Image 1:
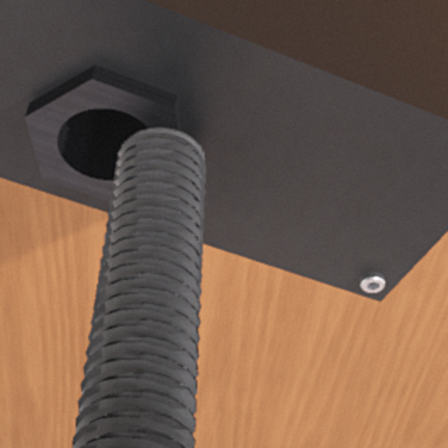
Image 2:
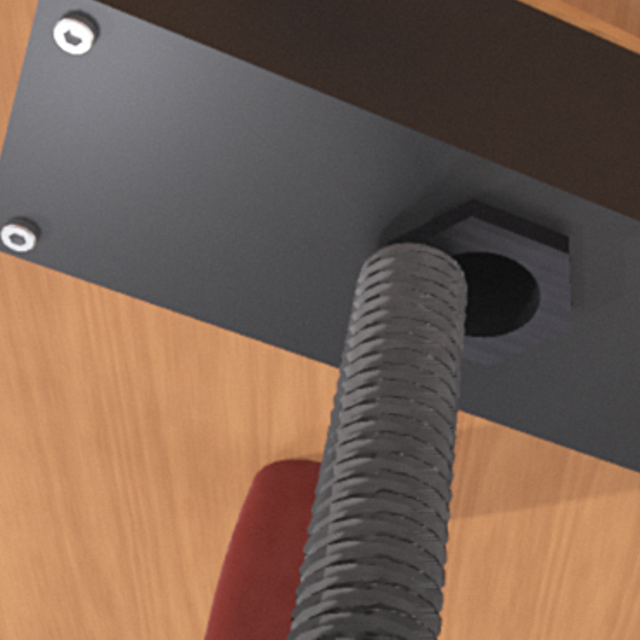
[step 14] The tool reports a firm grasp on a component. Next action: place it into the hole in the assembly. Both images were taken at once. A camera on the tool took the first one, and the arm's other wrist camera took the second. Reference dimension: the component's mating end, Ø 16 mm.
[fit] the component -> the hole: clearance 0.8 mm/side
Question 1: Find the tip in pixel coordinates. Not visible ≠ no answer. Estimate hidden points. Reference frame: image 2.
x=412, y=281

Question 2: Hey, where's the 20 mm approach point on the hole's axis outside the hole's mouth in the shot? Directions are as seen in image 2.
x=474, y=406

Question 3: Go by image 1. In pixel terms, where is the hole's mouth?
x=106, y=145

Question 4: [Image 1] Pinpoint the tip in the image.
x=162, y=158

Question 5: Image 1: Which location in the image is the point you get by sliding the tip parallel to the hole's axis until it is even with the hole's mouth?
x=162, y=157

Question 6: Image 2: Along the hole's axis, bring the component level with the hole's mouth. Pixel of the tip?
x=413, y=280

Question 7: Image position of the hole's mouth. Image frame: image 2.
x=480, y=295

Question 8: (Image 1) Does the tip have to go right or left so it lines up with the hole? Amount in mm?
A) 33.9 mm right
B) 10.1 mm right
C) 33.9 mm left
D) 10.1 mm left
D

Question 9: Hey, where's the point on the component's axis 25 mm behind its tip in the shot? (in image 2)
x=393, y=422

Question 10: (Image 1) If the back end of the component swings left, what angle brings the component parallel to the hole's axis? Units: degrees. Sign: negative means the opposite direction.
0.0

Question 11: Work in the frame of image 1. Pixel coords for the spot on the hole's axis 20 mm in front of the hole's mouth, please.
x=90, y=233

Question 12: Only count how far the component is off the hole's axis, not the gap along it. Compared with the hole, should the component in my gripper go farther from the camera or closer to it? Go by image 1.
It should go closer to the camera.

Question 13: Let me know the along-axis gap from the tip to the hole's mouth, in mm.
0.2

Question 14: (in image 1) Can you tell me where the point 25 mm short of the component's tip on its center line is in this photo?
x=150, y=272

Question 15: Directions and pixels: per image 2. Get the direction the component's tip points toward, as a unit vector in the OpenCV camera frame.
[0.05, -0.57, 0.82]
